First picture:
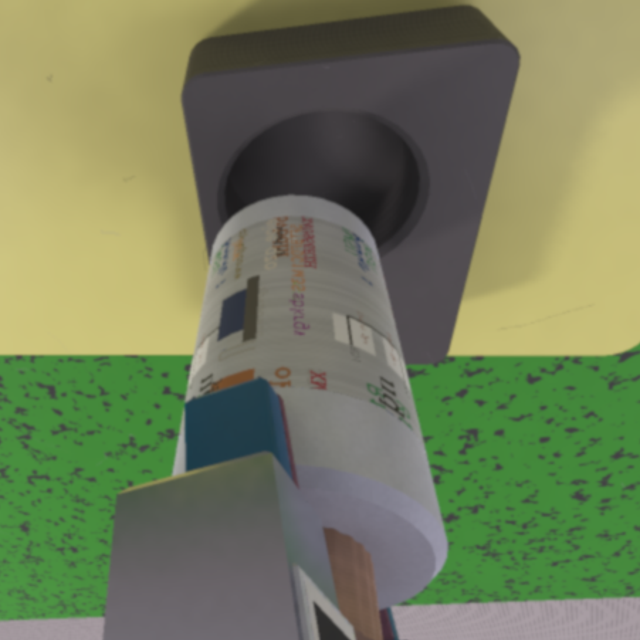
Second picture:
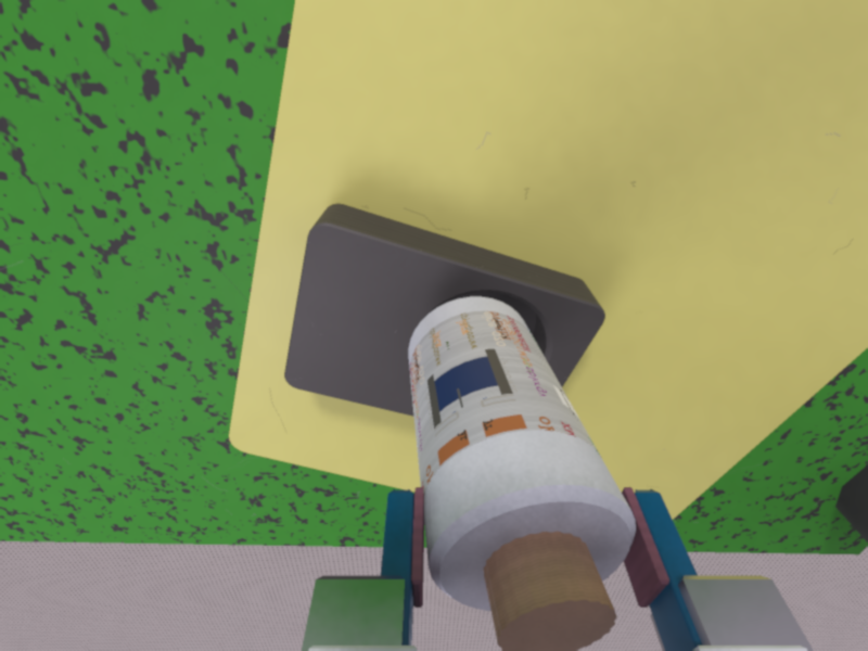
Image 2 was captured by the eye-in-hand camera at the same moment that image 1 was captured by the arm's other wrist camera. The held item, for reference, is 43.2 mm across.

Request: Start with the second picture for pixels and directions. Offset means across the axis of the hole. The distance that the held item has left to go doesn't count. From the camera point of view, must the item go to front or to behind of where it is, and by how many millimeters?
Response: To behind, 12 mm

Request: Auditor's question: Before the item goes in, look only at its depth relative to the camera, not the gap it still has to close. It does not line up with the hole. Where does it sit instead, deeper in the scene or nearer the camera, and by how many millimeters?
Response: Nearer the camera, 12 mm

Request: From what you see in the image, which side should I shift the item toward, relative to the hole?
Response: The right

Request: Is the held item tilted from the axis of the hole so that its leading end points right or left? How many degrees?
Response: Left, 6°

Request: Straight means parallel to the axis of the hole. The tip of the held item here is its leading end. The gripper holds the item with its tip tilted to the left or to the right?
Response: The tip is tilted to the left.

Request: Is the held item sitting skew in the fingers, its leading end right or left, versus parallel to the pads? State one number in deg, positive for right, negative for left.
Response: -6

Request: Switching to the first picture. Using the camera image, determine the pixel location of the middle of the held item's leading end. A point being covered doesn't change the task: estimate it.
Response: [292, 261]

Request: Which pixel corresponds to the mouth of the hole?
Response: [319, 201]

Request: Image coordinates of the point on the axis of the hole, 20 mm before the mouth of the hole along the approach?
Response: [327, 250]

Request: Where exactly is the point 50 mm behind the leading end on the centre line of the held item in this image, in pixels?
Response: [295, 416]

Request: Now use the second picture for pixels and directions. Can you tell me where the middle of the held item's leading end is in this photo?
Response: [468, 347]

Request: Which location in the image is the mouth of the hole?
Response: [482, 352]

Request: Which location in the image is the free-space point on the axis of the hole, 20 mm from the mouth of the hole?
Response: [487, 385]

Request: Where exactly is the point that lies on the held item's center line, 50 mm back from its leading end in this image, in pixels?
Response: [503, 458]

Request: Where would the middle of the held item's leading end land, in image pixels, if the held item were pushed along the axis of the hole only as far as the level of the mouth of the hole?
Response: [466, 328]

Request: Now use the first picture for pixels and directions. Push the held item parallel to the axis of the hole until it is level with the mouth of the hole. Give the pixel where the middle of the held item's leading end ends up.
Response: [289, 231]

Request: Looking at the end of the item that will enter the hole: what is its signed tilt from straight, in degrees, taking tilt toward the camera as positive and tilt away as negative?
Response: -6°

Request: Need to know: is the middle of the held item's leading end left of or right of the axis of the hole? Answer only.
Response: Left

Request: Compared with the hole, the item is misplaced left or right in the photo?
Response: Left
